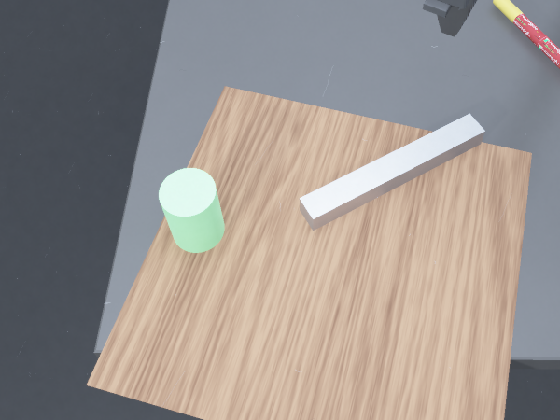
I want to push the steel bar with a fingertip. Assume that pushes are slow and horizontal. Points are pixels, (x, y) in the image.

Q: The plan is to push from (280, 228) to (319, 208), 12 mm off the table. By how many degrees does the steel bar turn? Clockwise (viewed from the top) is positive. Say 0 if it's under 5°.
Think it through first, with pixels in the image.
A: In the image, it goes mostly right.
The center of mass is at (394, 169).
The push's line passes through the center of mass.
Pushing right, through the center of mass, slides it with almost no turn.
Answer: 0
